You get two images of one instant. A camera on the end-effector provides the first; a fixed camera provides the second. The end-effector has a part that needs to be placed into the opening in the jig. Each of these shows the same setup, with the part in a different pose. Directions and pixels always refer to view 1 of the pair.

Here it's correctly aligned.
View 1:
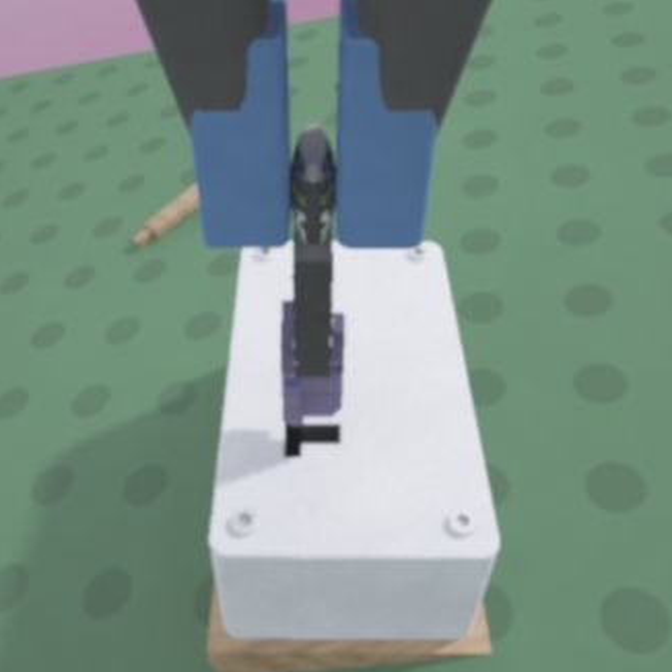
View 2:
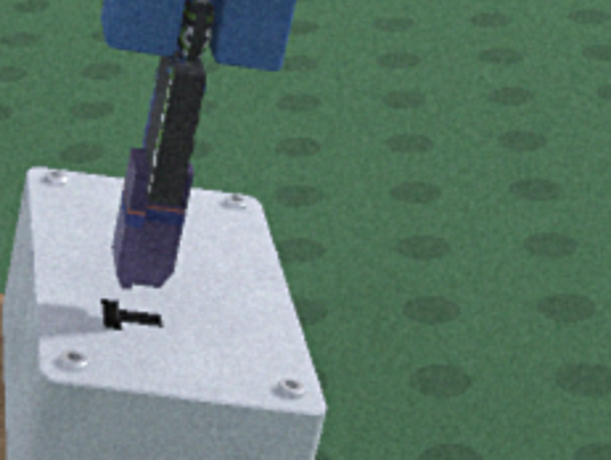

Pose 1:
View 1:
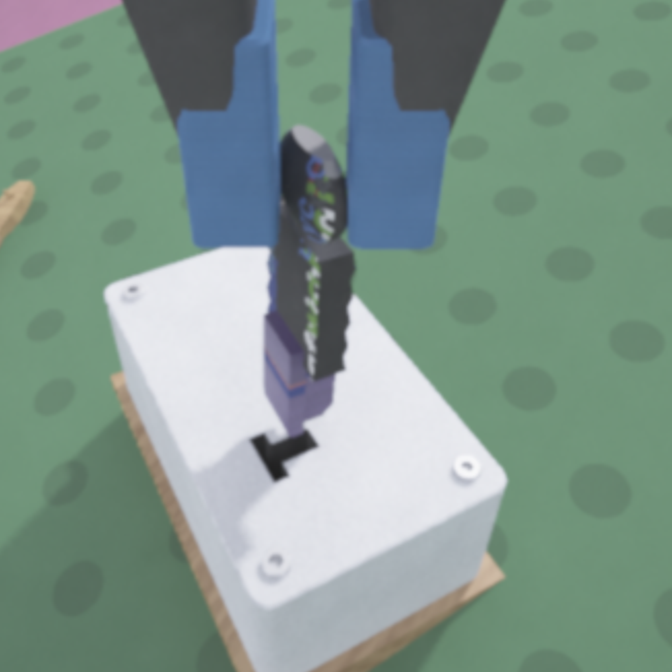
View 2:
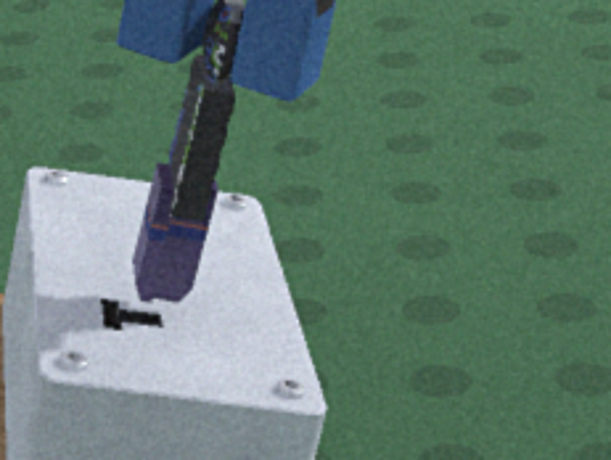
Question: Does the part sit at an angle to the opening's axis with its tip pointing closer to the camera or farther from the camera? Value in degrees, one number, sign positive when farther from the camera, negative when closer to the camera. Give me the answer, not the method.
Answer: -2

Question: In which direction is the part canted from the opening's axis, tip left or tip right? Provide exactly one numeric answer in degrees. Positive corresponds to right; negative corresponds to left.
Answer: -2

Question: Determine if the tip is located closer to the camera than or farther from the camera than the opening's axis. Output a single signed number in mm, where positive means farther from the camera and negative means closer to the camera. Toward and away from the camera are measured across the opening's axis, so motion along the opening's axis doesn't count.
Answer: 4
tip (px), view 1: (301, 416)
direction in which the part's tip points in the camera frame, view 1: [-0.03, 0.77, 0.64]
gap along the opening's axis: 3 mm

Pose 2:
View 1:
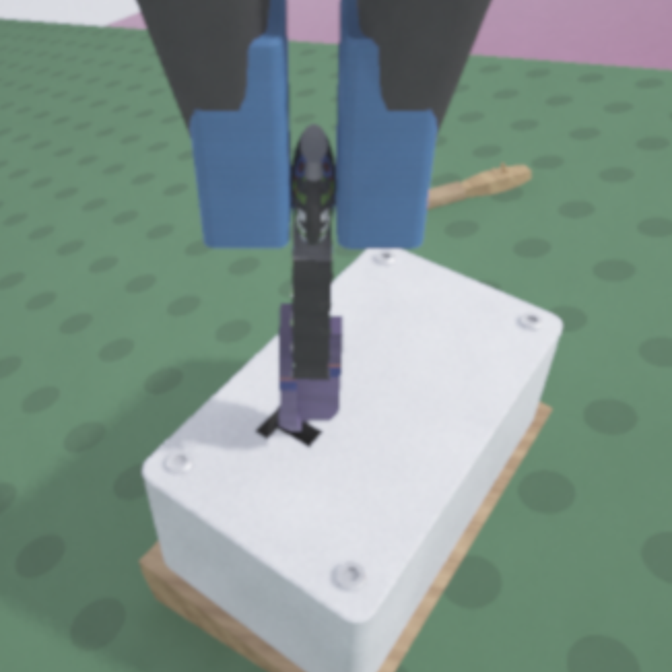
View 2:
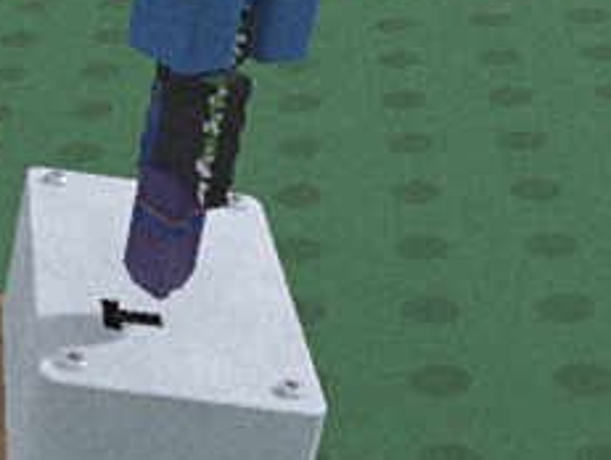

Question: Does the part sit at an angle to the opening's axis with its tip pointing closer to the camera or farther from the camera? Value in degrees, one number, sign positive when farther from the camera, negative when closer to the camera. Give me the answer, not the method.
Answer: -1

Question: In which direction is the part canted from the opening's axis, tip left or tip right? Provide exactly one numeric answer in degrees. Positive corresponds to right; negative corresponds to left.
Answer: 0

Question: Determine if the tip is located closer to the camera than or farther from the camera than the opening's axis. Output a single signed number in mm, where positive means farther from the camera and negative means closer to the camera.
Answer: -2
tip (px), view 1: (309, 415)
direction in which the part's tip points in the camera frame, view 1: [-0.01, 0.76, 0.65]
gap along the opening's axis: 6 mm

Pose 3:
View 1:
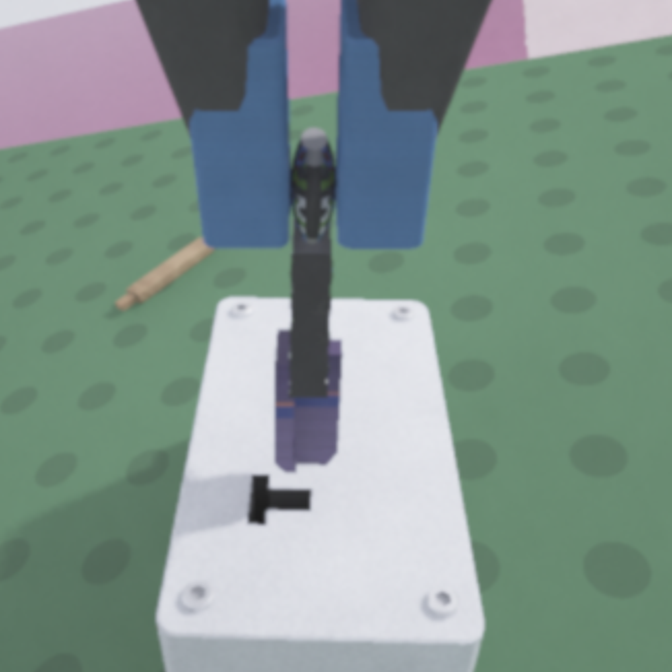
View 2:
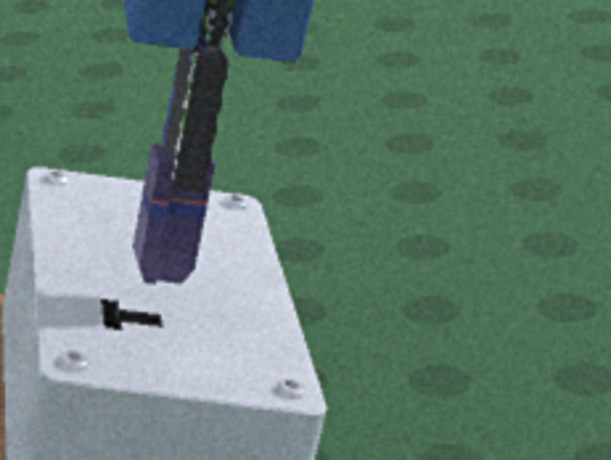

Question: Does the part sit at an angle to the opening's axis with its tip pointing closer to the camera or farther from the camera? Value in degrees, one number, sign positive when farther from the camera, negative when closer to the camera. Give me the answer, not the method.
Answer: -7

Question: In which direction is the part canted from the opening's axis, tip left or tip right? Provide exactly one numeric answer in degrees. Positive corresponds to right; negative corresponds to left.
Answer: -1

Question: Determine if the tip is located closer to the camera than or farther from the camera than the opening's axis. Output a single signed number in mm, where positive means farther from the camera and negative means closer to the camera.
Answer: 3
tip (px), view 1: (306, 459)
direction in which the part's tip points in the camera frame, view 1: [-0.02, 0.89, 0.46]
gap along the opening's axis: 6 mm

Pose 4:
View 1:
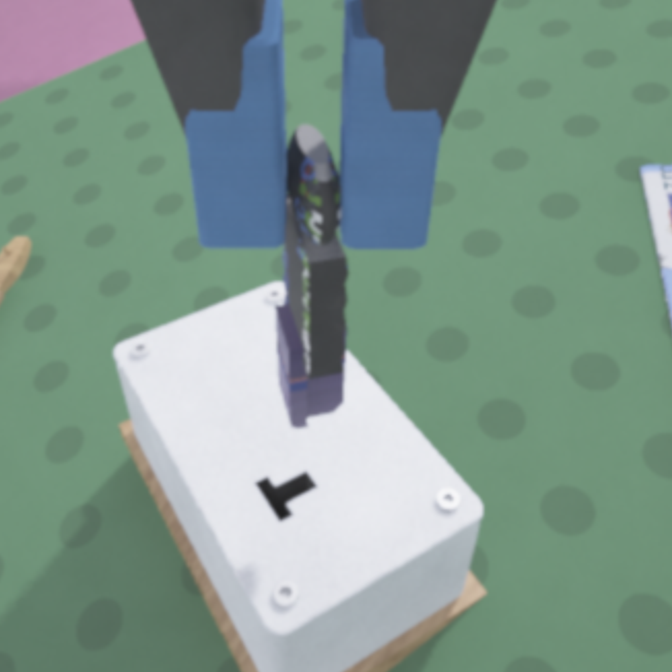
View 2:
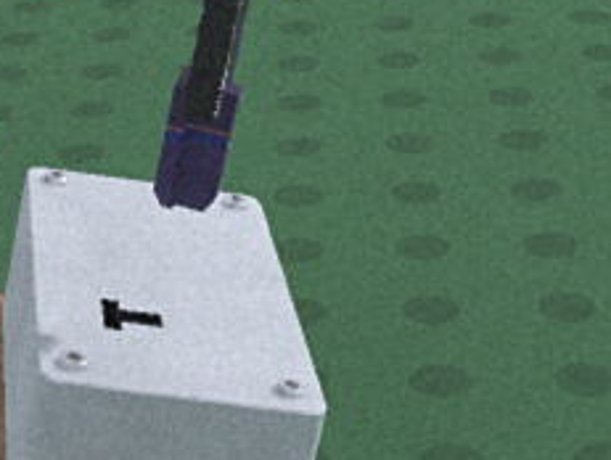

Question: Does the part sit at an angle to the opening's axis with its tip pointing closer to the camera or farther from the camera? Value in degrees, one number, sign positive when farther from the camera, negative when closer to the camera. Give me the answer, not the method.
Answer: 1

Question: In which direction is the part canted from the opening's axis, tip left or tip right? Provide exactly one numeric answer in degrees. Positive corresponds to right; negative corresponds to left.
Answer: -1

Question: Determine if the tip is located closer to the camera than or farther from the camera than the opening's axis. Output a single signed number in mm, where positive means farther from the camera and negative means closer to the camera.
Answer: 1
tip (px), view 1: (312, 410)
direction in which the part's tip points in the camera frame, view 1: [0.00, 0.75, 0.66]
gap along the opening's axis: 22 mm
